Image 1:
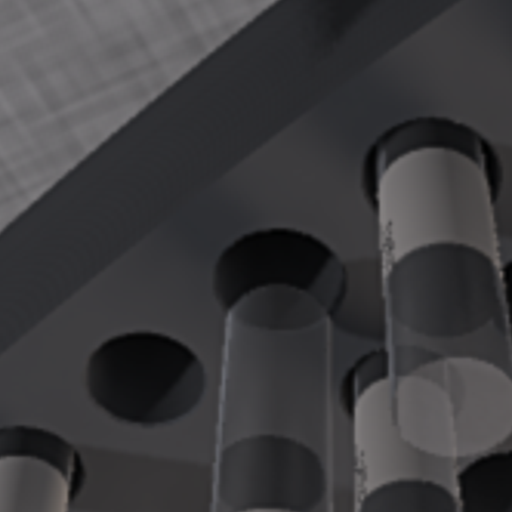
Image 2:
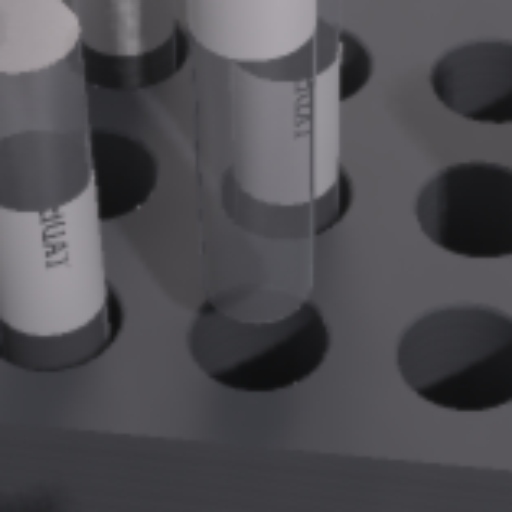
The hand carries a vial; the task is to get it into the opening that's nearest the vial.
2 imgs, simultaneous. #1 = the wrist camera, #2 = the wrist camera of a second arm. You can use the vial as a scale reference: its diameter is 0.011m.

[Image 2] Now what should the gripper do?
It's lined up and straight, so guide it straight in.
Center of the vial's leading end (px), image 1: (279, 322)
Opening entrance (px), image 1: (279, 282)
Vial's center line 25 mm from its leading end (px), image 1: (272, 484)
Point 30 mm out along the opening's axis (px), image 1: (273, 467)
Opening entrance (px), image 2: (259, 336)
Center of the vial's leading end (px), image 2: (257, 286)
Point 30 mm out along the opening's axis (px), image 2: (254, 115)
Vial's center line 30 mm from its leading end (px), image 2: (253, 53)
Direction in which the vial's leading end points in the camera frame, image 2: [-0.04, 0.67, 0.74]
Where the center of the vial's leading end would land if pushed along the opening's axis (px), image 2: (258, 335)
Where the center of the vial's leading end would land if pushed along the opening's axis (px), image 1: (280, 282)
